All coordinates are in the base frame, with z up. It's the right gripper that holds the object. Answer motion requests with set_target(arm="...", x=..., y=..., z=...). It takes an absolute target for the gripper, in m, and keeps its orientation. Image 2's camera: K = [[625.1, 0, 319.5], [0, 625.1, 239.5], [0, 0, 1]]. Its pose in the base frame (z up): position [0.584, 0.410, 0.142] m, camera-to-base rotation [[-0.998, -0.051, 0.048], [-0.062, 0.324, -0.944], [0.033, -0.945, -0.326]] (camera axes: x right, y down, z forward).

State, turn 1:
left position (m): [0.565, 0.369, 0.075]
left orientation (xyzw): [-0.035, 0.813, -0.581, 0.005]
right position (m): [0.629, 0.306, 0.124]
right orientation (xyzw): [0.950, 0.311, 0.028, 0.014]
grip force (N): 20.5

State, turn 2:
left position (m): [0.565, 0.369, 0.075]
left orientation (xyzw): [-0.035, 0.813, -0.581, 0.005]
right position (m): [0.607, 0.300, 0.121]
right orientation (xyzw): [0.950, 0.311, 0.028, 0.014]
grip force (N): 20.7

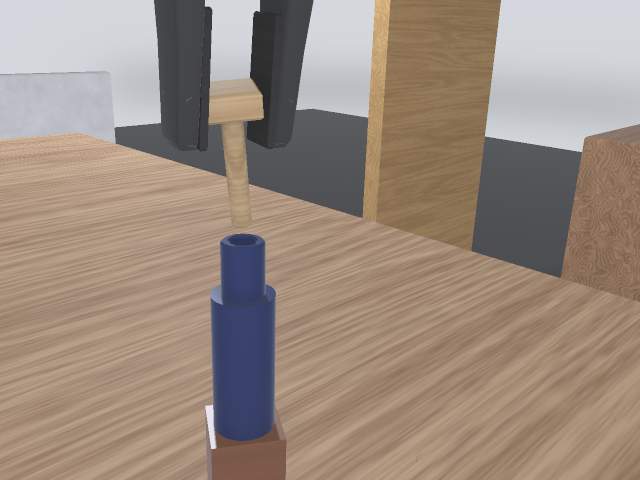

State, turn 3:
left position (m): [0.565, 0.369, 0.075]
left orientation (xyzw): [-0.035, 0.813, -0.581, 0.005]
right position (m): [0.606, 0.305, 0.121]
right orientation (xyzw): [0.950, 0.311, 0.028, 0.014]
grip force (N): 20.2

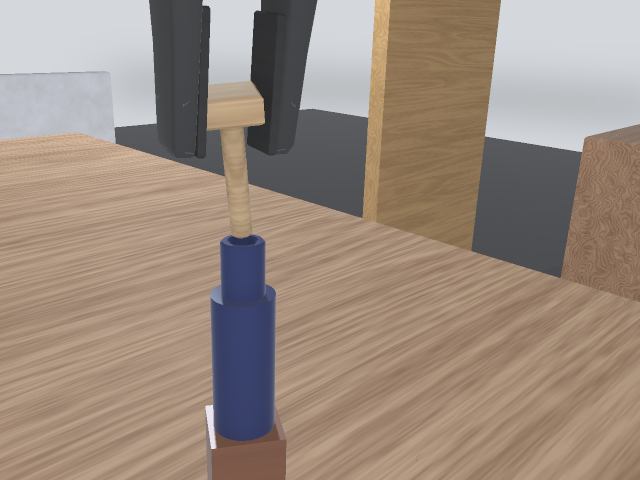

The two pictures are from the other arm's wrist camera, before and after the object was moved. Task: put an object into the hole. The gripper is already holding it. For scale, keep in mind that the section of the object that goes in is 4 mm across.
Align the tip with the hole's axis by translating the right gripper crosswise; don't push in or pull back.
set_target(arm="right", x=0.605, y=0.307, z=0.121)
